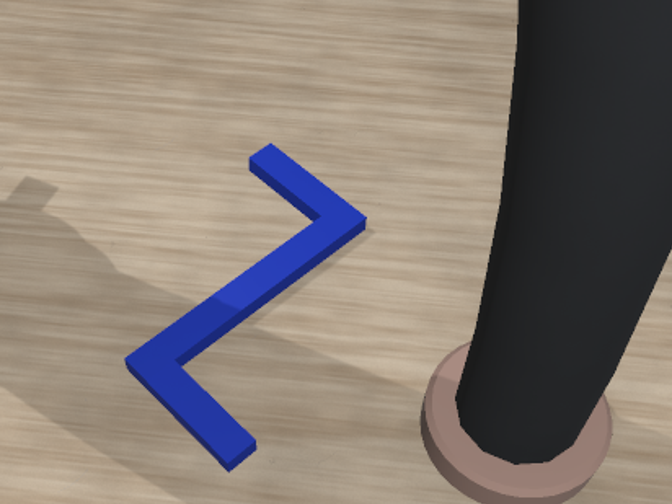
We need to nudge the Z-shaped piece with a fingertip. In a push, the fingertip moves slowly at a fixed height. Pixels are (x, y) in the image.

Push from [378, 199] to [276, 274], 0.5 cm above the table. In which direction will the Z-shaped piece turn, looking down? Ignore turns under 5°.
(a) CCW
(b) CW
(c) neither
c
